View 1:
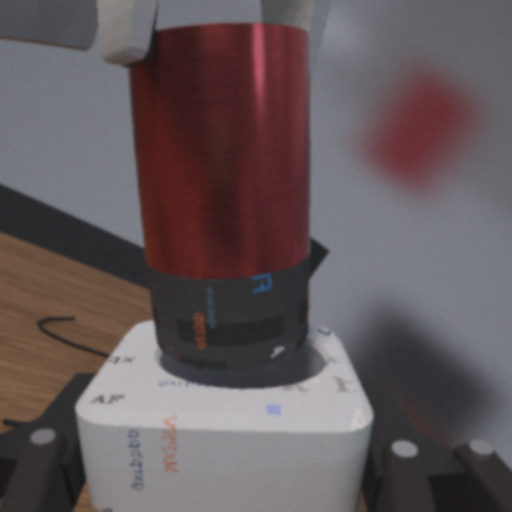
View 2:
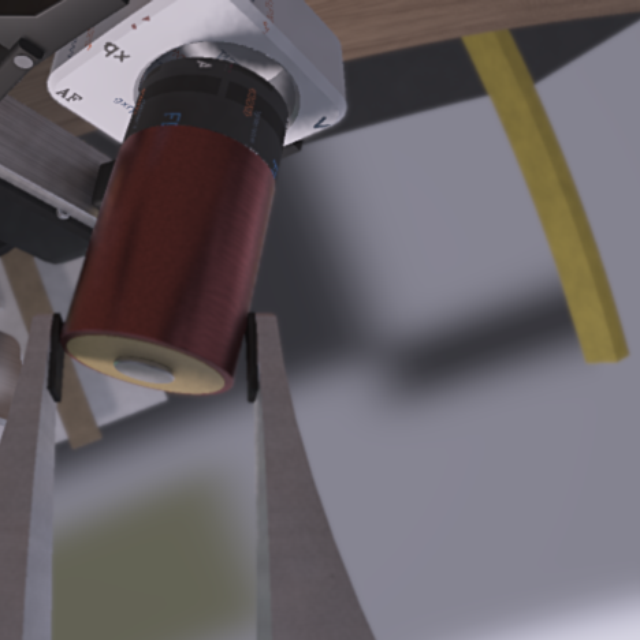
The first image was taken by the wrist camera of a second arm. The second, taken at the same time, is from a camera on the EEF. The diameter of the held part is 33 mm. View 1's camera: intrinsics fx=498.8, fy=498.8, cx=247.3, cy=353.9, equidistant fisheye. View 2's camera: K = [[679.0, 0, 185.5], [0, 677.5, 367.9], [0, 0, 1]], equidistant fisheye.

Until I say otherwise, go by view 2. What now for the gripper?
Tilt the held part's rear end 8.7° right and 3.7° towards the camera, pivoting on its leading end. Move the held part 2.9 mm away from the camera. Then guide it straight in.
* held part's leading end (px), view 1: (232, 331)
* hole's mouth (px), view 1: (242, 352)
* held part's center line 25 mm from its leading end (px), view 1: (225, 218)
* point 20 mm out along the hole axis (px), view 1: (244, 260)
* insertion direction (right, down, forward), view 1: [-0.02, 0.93, 0.36]
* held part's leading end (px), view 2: (214, 106)
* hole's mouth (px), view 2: (216, 101)
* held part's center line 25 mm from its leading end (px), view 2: (188, 200)
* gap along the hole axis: 4.2 mm
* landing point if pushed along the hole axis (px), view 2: (215, 93)
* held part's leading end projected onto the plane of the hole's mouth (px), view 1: (231, 349)
